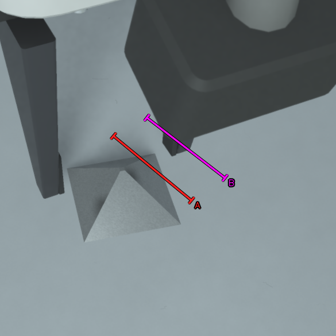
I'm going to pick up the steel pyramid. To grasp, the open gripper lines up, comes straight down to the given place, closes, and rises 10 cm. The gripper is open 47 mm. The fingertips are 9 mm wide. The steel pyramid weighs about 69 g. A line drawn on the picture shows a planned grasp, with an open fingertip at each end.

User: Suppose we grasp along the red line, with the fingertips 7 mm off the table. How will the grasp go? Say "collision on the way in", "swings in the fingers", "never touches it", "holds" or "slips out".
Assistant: slips out
